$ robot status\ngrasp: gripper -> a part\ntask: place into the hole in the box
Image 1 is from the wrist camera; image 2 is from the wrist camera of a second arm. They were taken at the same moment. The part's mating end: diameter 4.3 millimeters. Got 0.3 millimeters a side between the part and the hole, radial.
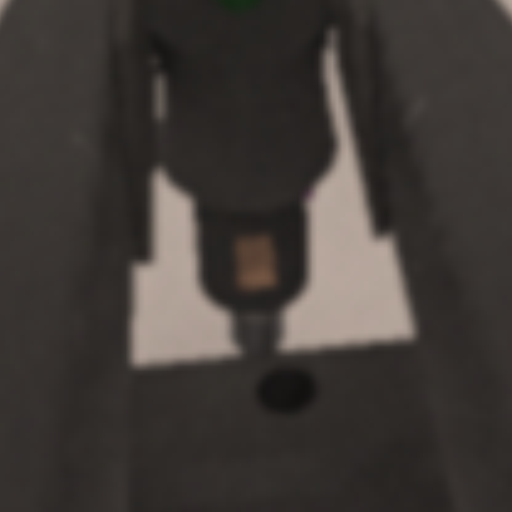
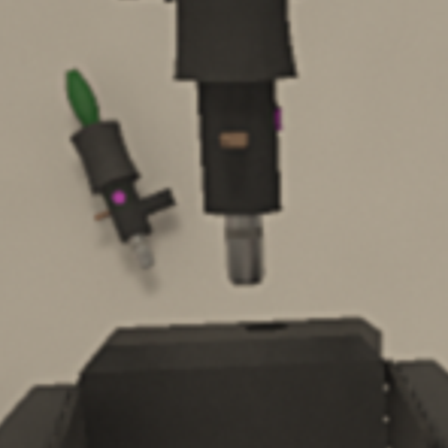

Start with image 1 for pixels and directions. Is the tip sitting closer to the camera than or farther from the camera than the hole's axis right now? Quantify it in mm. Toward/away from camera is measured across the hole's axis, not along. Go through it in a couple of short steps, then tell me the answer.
Image 1: tip at [257, 342], hole at [287, 390]
Image 2: tip at [246, 283], hole at [266, 327]
Let g be the gap along the axis, d the offset away from image 1's camera, and s the offset to the right in image 1
s ≈ -2.0 mm
In image 1 it looks 3.9 mm out along the axis: 0.63 g + 0.78 d + 0.01 s = 3.9
In image 2 it looks 4.9 mm out along the axis: 0.98 g + 0.2 d - 0.02 s = 4.9
Solving: g = 4.7 mm, d = 1.2 mm
=> Farther, 1.2 mm
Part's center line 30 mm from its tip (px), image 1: [242, 60]
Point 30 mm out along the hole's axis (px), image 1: [266, 118]
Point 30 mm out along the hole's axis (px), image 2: [246, 42]
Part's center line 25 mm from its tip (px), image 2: [234, 45]
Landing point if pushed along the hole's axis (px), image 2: [249, 325]
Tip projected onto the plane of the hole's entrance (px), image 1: [261, 380]
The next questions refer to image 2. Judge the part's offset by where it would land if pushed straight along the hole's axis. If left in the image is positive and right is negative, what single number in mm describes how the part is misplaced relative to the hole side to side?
+1.8 mm
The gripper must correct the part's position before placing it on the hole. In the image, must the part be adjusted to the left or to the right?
To the right
